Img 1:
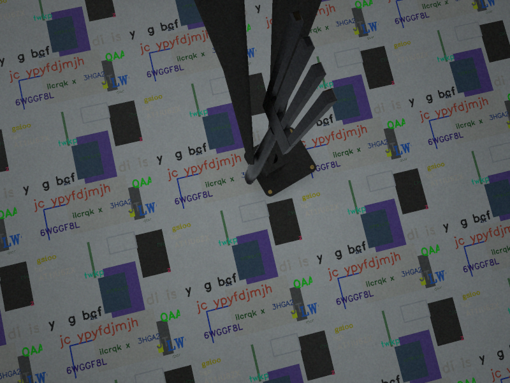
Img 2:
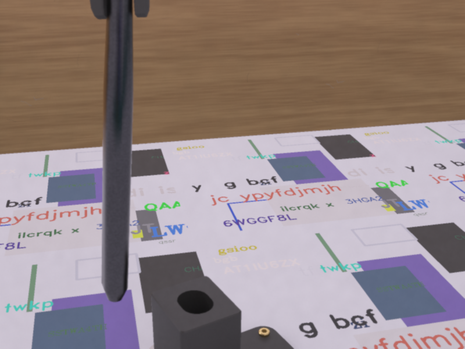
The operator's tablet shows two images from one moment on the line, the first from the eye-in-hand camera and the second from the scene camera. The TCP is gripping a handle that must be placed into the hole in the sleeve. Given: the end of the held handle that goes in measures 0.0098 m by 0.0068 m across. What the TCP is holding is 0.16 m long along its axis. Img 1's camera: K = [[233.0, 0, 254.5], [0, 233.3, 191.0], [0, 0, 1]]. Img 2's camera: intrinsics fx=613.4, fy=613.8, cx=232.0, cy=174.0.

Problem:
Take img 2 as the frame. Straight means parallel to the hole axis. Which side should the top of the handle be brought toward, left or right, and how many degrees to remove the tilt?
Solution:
Left, 5°
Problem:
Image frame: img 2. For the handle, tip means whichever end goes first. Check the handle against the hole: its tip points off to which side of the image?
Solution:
Left
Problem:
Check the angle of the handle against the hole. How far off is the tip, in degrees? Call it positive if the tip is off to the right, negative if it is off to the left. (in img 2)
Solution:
-5°
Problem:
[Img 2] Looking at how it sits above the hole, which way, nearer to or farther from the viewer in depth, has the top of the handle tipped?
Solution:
Away from the viewer
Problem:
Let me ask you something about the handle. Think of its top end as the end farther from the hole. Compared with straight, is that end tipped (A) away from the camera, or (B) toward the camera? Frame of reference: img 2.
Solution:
A
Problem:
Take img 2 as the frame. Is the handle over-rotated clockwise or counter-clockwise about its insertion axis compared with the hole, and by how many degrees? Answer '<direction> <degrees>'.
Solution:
clockwise 8
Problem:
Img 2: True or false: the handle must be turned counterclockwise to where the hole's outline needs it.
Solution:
True
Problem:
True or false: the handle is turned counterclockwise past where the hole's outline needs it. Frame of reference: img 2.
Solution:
False
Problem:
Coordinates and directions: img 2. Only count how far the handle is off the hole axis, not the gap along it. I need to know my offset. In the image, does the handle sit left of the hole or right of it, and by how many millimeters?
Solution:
Left of it, 24.5 mm
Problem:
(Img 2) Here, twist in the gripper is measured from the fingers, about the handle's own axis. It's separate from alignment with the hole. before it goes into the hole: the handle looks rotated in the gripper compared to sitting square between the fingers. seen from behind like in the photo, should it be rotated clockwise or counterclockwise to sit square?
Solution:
clockwise
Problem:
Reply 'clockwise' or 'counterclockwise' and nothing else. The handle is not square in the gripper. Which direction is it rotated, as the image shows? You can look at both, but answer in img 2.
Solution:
counterclockwise
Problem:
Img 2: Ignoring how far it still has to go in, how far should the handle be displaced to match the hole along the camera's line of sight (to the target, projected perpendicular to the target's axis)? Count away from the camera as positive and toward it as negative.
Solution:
+20.3 mm
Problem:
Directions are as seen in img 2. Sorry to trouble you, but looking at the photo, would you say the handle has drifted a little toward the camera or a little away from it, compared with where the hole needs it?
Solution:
toward
